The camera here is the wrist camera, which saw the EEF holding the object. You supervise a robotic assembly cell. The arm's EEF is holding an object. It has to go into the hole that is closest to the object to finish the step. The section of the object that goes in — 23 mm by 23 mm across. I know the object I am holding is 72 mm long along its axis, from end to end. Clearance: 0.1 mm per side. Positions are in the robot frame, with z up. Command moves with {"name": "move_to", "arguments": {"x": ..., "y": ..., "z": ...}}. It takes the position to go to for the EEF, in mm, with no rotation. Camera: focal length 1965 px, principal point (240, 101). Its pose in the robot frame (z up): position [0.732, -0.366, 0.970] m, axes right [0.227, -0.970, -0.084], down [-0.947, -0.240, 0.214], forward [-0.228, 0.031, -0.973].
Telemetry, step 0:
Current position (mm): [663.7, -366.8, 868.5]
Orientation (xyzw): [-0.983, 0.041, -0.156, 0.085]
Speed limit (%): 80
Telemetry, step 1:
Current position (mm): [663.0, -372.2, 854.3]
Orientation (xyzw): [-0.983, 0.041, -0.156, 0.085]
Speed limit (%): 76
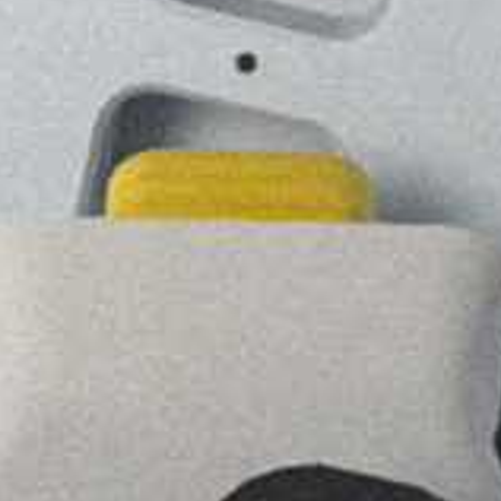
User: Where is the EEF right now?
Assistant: [663.0, -372.2, 854.3]
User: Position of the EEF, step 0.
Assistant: [663.7, -366.8, 868.5]
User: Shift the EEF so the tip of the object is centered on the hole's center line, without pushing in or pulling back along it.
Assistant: {"name": "move_to", "arguments": {"x": 660.8, "y": -368.5, "z": 854.3}}
